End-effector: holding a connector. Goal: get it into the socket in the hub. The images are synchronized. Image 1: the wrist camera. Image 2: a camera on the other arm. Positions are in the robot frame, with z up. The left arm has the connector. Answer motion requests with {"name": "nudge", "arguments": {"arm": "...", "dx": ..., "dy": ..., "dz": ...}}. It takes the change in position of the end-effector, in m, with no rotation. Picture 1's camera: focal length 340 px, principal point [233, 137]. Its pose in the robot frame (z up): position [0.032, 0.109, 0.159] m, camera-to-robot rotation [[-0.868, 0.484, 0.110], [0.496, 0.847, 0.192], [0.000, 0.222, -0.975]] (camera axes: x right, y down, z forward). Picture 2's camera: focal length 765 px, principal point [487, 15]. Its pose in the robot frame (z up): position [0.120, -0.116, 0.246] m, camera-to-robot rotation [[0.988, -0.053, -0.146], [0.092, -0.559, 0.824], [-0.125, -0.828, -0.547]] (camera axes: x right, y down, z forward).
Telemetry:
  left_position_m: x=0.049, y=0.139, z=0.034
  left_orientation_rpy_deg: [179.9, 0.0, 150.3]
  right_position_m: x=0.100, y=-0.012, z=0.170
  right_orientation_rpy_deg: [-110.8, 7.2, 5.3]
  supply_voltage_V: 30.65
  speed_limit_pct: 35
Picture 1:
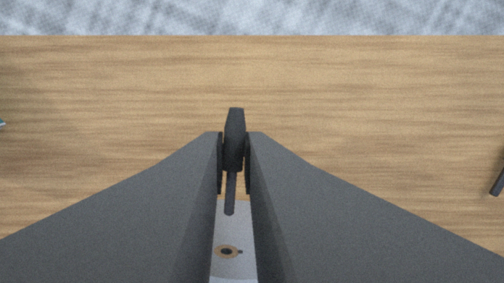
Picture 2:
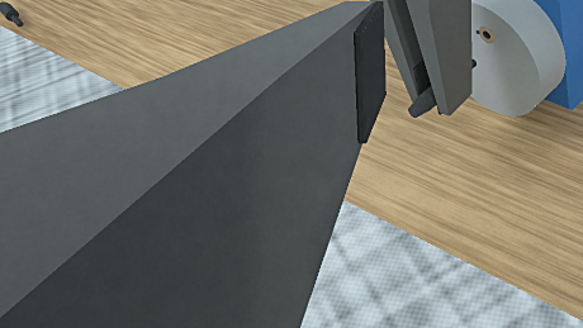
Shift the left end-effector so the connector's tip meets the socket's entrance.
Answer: {"name": "nudge", "arguments": {"arm": "left", "dx": 0.006, "dy": 0.009, "dz": 0.008}}
